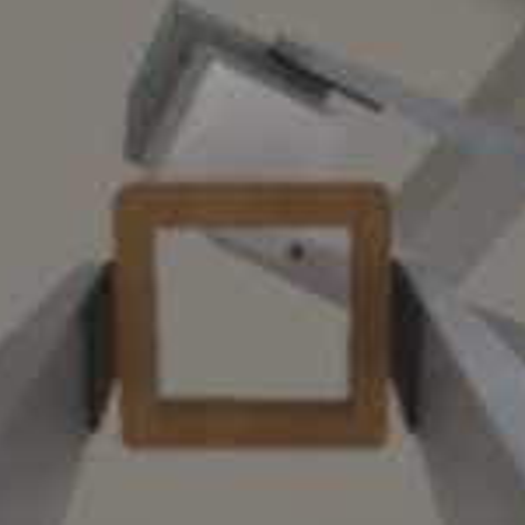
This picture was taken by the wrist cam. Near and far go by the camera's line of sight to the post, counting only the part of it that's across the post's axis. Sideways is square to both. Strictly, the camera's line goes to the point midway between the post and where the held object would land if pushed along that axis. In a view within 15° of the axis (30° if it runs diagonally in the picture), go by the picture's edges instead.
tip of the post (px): [249, 164]
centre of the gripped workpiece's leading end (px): [253, 309]
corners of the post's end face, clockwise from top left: [213, 60], [352, 128], [282, 262], [145, 201]
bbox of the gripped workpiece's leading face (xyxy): [117, 181, 388, 430]
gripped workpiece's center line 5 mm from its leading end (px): [253, 321]
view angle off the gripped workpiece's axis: 21°
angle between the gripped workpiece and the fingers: 0°
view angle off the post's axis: 14°
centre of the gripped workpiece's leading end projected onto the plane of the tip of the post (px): [243, 277]
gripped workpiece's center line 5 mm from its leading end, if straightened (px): [257, 321]
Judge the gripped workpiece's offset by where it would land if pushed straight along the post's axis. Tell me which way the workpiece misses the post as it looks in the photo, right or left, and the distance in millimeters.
Left, 7.9 millimeters
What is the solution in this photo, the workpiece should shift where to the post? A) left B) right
B
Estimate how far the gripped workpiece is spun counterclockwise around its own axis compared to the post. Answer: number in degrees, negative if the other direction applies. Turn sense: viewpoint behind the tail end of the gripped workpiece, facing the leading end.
27
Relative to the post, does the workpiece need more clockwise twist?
Yes.
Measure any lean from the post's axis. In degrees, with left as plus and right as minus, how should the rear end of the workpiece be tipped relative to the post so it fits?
-6°
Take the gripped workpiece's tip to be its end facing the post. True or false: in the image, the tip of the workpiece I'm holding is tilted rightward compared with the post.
True
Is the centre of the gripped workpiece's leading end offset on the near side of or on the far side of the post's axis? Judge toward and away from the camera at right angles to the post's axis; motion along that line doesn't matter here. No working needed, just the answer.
far side
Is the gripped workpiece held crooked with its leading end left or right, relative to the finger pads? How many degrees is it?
0°
